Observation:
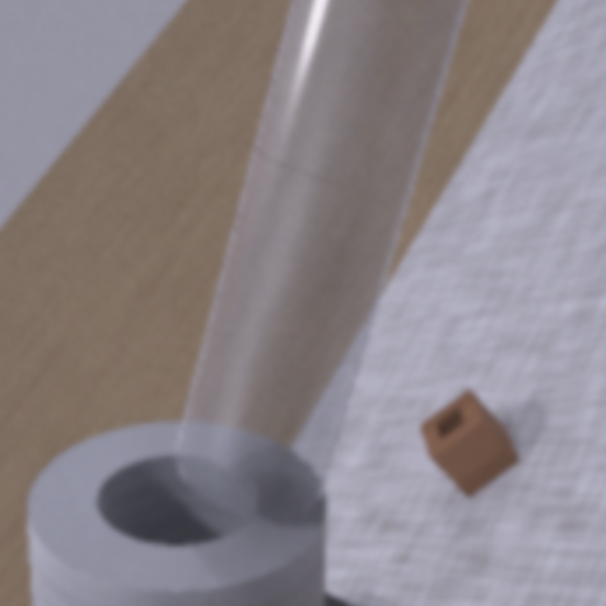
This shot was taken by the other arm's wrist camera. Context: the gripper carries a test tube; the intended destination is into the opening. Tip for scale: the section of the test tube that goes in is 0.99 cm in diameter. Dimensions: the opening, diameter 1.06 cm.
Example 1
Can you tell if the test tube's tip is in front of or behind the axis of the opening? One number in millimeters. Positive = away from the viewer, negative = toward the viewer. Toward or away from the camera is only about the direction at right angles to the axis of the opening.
-0.4

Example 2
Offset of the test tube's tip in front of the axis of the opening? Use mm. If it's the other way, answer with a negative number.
0.4

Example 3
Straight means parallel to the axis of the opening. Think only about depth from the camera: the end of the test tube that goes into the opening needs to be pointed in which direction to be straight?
Away from the camera

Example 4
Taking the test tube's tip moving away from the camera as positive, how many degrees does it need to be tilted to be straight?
6°

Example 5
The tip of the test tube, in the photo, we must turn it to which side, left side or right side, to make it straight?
right

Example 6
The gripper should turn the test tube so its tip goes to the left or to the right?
So the tip goes to the right.
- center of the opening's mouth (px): (177, 497)
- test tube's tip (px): (245, 482)
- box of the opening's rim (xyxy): [97, 455, 258, 545]
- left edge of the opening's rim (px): (96, 497)
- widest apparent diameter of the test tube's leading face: 138 px
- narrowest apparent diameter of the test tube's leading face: 59 px
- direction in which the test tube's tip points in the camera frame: [-0.23, 0.94, 0.24]
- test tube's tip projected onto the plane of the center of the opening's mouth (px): (245, 501)
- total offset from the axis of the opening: 4.5 mm
